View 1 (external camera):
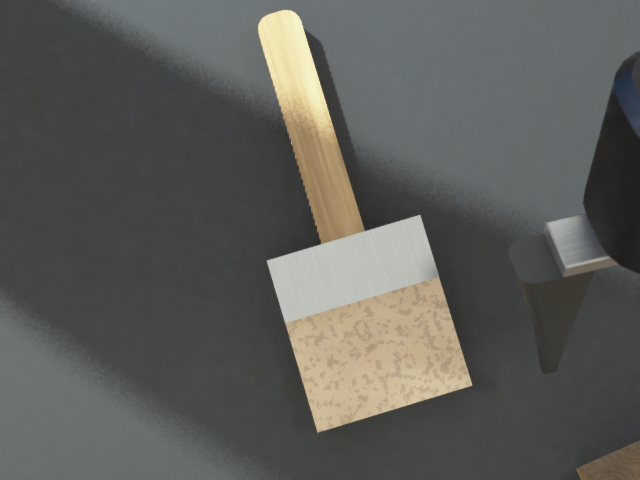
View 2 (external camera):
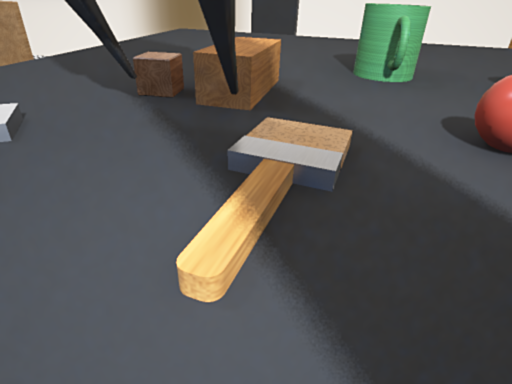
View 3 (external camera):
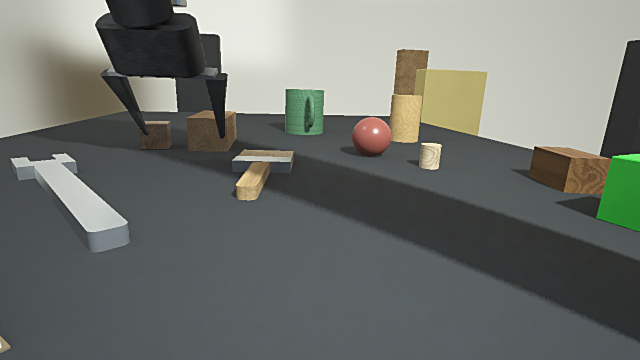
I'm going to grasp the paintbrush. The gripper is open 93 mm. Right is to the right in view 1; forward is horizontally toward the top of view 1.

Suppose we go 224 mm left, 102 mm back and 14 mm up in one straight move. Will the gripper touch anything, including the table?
Yes.
